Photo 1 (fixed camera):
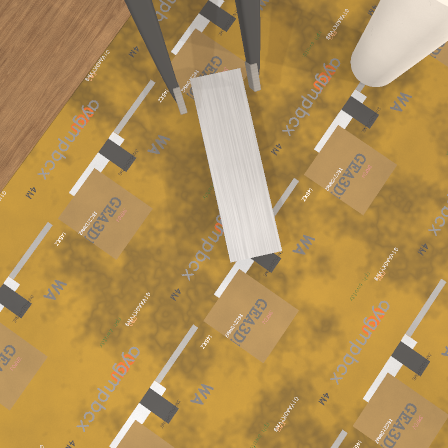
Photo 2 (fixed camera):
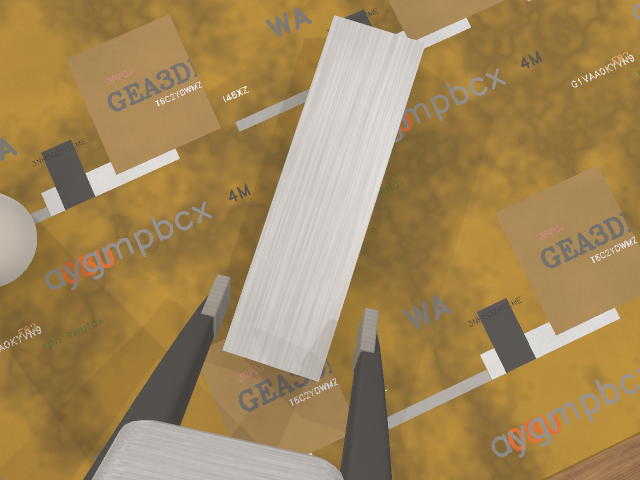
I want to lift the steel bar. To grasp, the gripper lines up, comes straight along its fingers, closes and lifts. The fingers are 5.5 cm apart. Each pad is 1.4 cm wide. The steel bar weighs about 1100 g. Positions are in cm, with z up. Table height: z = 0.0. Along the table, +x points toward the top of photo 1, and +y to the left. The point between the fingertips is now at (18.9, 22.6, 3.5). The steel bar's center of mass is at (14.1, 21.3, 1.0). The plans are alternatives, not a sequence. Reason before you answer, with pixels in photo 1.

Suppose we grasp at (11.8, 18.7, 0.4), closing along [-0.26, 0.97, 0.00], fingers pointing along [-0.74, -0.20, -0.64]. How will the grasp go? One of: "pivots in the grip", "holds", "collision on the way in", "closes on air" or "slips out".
Open fingertips: (234, 201) and (293, 185)
Their height above the table: 0.4 cm
Way in: a finger hits the steel bar at (224, 162).
Answer: collision on the way in

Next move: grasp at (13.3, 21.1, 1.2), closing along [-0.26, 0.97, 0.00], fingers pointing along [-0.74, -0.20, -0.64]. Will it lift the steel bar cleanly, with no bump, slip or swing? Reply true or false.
Open fingertips: (206, 183) and (268, 166)
Their height above the table: 1.2 cm
Way in: clear.
The fingers overlap it by 2.1 cm from their tips.
Width at the pads: 4.4 cm
Once gripped, the pads press on it head-on.
Weight: about 1100 g
Center of mass: (235, 166)
The pads can hold that.
Answer: true

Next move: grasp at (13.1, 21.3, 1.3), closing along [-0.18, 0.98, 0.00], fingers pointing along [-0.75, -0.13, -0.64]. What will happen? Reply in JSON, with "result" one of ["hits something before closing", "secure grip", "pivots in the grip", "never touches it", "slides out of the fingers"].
Open fingertips: (203, 181) and (265, 170)
Their height above the table: 1.3 cm
Way in: clear.
The fingers overlap it by 2.0 cm from their tips.
Width at the pads: 4.4 cm
Once gripped, the pads press on it head-on.
Weight: about 1100 g
Center of mass: (235, 166)
The pads can hold that.
Answer: {"result": "secure grip"}

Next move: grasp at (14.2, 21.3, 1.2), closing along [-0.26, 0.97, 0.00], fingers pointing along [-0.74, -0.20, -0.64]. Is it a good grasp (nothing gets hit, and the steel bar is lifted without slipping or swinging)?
Open fingertips: (204, 172) and (265, 156)
Their height above the table: 1.2 cm
Way in: clear.
The fingers overlap it by 2.2 cm from their tips.
Width at the pads: 4.4 cm
Once gripped, the pads press on it head-on.
Weight: about 1100 g
Center of mass: (235, 166)
The pads can hold that.
Answer: Yes.
